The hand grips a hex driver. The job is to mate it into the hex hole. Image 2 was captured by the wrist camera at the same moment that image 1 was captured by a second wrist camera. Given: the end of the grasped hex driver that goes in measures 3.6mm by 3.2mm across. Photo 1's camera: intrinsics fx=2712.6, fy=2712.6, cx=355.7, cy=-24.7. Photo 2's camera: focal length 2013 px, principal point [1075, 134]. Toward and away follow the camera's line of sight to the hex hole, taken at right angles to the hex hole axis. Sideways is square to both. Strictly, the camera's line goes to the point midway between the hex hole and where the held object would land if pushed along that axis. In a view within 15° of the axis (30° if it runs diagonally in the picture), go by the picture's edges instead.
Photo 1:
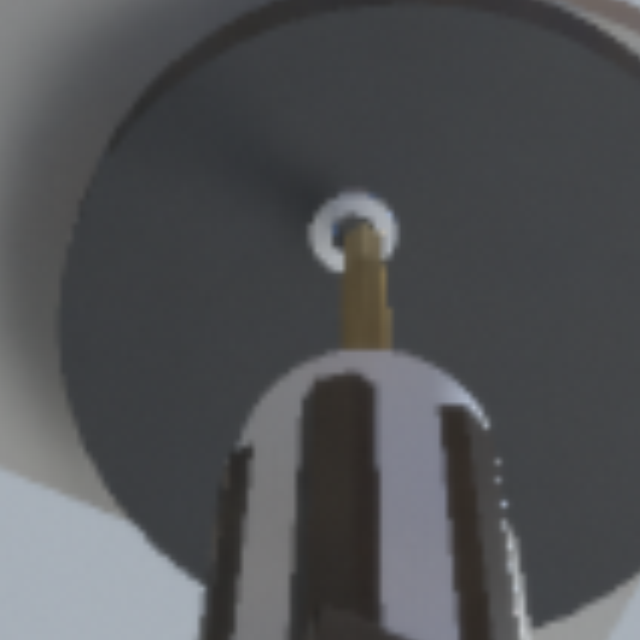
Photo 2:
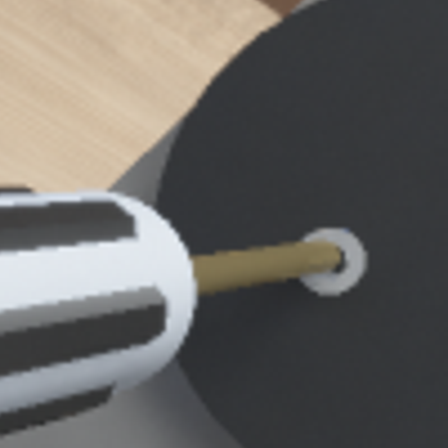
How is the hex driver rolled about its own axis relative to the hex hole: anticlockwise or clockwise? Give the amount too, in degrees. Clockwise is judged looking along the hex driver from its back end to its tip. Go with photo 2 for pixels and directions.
Hard to tell from this view: somewhere between 19° clockwise and 13° anticlockwise. I'd look again from closer, or from another side.

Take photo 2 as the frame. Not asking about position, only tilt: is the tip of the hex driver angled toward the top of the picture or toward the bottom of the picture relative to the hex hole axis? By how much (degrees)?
6° down

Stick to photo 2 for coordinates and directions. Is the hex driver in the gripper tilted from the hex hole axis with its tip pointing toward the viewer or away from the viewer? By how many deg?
4° toward

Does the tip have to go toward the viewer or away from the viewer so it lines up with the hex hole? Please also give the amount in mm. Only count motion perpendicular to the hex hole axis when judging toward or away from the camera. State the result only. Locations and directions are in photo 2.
0.7 mm away
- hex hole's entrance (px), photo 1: [353, 234]
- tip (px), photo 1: [364, 243]
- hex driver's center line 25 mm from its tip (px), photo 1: [365, 336]
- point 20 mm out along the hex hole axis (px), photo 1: [347, 333]
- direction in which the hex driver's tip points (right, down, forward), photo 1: [0.00, -0.19, 0.98]
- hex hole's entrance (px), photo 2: [329, 261]
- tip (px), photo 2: [326, 255]
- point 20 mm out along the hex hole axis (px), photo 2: [276, 285]
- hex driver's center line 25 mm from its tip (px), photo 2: [232, 270]
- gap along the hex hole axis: 2.1 mm
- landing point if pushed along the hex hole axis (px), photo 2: [331, 252]
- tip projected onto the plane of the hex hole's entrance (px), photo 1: [364, 233]

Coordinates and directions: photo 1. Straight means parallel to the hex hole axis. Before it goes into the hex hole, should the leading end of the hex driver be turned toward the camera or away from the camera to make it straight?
toward

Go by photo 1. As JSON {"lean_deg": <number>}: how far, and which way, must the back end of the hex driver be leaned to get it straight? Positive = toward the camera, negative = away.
{"lean_deg": -7}
